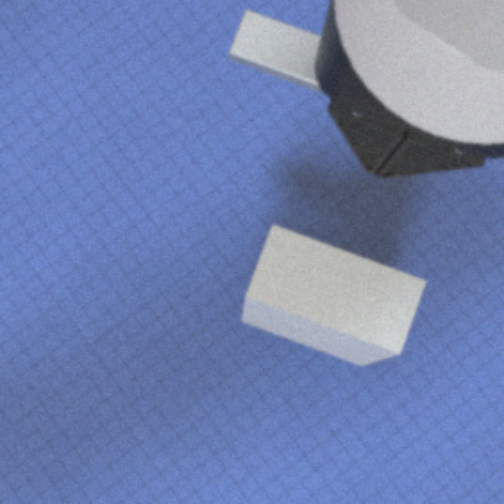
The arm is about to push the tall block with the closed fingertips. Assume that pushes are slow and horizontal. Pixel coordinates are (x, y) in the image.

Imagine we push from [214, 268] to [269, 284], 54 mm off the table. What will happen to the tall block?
It slides along with almost no turn.
